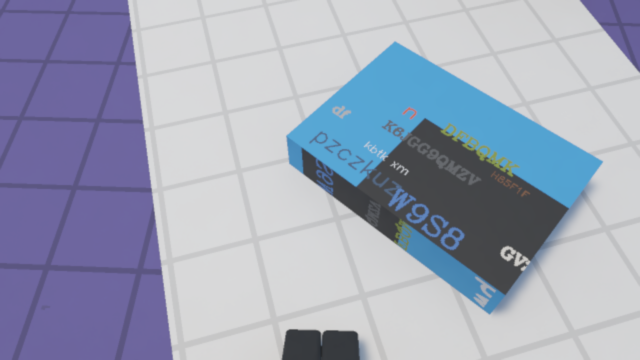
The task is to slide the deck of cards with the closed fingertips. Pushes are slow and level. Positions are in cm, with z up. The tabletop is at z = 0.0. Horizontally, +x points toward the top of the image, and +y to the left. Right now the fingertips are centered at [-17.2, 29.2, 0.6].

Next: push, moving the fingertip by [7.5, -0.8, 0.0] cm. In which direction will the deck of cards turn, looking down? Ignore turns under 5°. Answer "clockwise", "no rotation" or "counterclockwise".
clockwise
